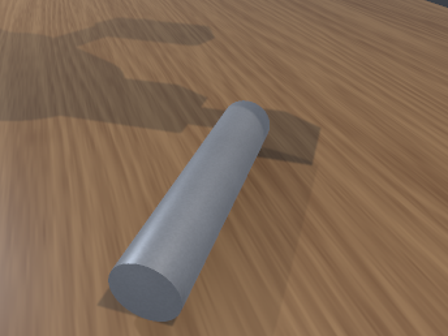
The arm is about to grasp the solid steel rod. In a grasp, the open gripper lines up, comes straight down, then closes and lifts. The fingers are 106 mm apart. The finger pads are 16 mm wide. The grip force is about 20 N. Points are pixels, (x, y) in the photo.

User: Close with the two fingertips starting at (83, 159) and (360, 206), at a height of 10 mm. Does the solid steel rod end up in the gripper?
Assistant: Yes
